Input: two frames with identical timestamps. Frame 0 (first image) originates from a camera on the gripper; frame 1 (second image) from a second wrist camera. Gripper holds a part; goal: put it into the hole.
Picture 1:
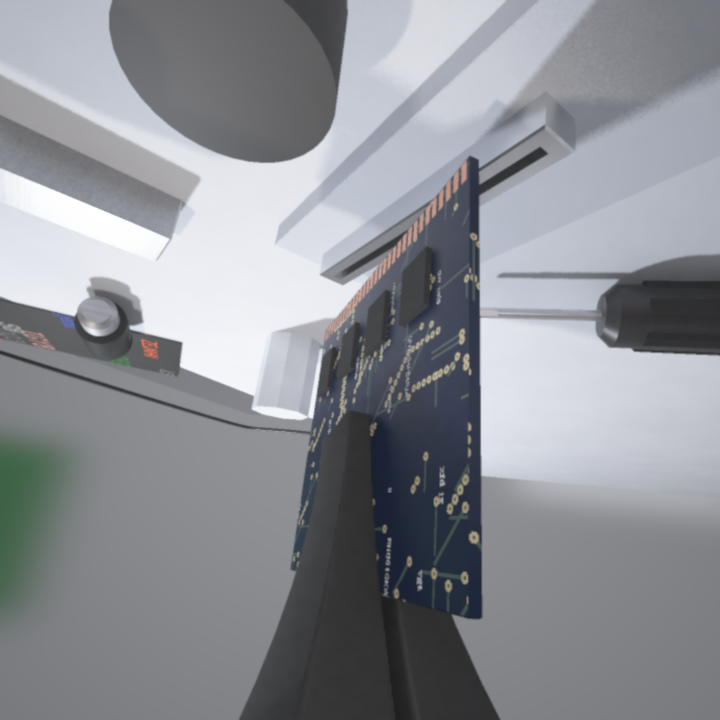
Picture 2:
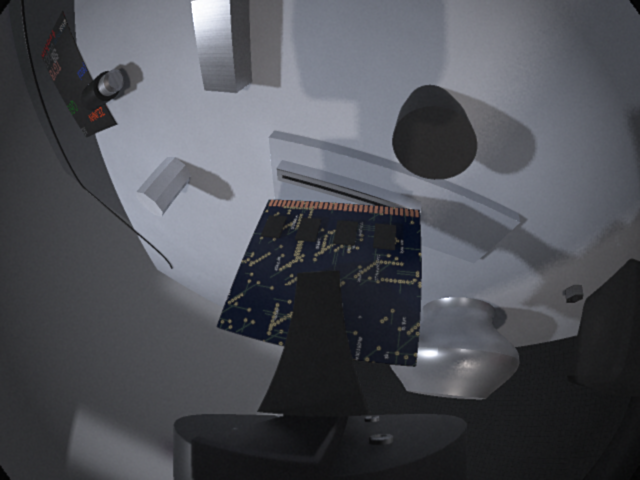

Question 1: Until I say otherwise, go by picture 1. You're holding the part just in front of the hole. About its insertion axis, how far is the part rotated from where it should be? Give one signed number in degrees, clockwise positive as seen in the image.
-13°
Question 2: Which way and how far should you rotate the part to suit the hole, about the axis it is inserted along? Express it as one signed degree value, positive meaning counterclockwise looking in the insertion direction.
-13°
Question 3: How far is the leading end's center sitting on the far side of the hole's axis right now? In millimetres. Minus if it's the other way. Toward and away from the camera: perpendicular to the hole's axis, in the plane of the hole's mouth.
-4
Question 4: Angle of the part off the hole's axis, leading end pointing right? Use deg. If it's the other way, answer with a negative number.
-2
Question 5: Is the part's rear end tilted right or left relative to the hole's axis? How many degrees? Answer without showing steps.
right, 2°
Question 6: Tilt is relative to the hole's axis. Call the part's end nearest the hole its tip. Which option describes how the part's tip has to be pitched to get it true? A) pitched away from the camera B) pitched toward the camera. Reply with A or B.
B
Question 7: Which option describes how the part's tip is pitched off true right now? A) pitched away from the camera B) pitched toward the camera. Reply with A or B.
A
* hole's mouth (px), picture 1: (413, 230)
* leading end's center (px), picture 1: (379, 269)
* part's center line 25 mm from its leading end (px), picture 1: (368, 384)
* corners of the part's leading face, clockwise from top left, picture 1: (465, 159), (474, 164), (332, 329), (327, 327)
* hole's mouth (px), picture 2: (346, 194)
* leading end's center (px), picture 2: (340, 204)
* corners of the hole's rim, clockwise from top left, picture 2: (282, 174), (411, 213), (410, 216), (282, 178)
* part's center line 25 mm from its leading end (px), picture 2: (329, 256)
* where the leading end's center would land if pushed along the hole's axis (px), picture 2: (348, 183)
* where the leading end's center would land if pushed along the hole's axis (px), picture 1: (387, 216)
